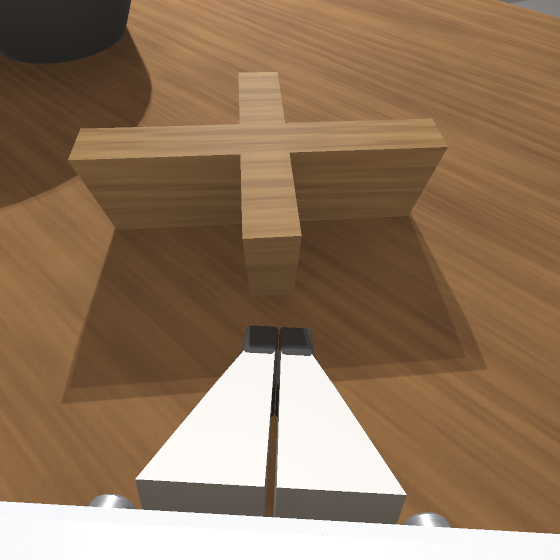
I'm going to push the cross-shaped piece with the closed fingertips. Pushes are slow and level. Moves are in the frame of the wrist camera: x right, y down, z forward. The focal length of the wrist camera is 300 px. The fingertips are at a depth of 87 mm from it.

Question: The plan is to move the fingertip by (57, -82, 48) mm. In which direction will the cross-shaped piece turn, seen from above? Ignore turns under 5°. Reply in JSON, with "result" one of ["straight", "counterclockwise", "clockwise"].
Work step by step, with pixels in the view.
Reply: The push goes from (278, 341) to (404, 137).
In the view, it goes mostly up.
The center of mass is at (264, 177). Projected to the push's height, it's at (265, 190).
The push's line passes right of the center of mass.
Pushing up, right of the center of mass, turns it counterclockwise.
Answer: {"result": "counterclockwise"}
